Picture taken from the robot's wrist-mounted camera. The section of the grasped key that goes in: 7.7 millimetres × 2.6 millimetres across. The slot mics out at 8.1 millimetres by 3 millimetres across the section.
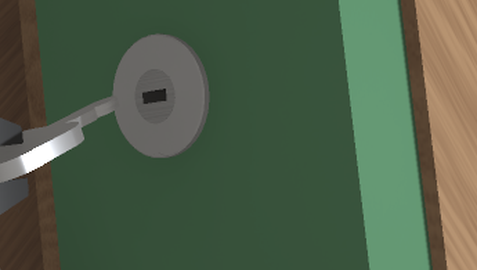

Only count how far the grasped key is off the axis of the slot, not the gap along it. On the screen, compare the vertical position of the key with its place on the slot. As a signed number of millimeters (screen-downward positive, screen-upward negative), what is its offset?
+0.7 mm
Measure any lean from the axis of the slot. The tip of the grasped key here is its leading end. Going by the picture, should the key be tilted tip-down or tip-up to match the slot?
tip-down
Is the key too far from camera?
Yes
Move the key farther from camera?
No
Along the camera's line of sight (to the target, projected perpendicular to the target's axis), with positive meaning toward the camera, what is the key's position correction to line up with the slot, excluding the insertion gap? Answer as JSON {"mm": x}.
{"mm": 4.3}
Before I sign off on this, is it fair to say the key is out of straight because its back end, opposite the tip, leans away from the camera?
No
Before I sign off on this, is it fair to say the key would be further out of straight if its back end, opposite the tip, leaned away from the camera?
No
